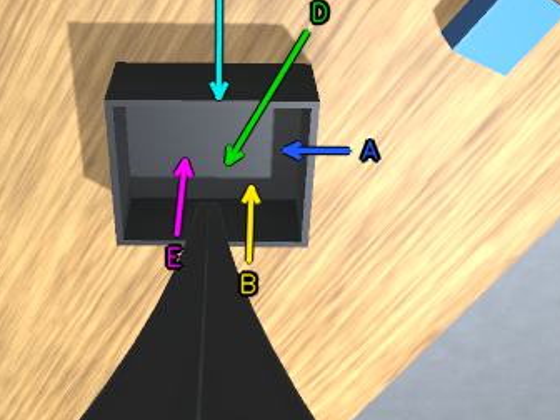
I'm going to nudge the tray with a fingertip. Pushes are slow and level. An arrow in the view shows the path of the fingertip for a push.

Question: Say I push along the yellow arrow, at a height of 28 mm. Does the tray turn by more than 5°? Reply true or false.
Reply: true
